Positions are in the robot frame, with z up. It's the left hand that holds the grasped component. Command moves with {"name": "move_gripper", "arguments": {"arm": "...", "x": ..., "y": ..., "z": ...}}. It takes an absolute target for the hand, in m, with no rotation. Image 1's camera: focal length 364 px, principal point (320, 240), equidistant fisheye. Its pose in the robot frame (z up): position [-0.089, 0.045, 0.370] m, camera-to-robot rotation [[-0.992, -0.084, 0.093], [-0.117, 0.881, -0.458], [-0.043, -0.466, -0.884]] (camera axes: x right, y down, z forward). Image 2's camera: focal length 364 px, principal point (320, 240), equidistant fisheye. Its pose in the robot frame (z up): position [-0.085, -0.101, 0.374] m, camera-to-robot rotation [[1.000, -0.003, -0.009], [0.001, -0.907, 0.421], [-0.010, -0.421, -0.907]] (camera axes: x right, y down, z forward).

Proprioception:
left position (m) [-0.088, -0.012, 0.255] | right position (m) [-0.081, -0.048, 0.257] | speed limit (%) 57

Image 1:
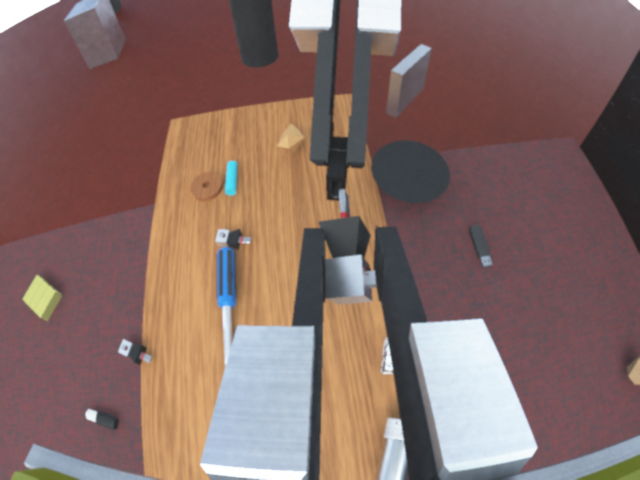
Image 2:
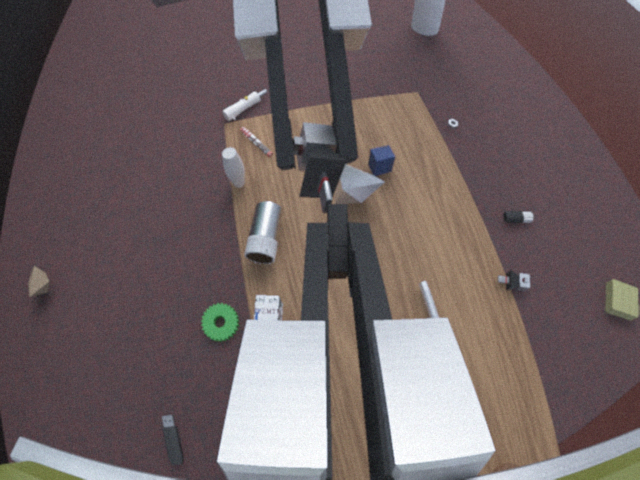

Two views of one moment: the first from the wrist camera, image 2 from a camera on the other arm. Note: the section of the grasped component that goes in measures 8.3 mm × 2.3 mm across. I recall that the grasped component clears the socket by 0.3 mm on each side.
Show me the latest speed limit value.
57%
